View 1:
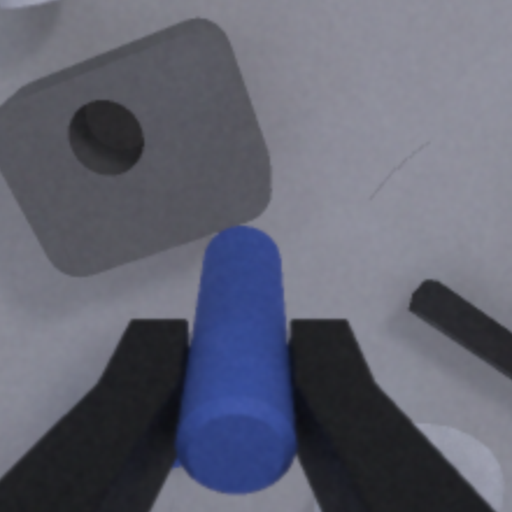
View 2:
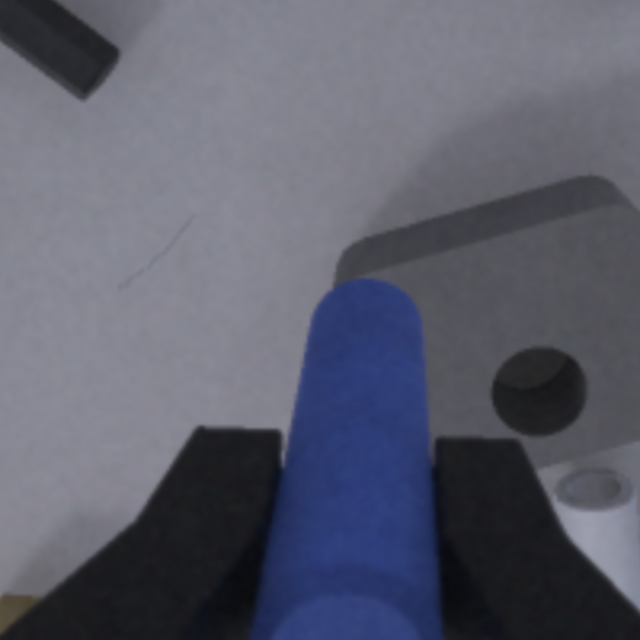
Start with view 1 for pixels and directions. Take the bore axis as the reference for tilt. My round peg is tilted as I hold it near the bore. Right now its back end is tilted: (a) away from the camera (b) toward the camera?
b

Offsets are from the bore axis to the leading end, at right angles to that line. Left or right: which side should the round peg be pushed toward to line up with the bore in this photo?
left

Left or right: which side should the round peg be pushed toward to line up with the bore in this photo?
left

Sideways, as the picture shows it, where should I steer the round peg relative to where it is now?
Further left

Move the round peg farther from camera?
No

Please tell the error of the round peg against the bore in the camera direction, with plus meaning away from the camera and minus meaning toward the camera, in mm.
+9 mm
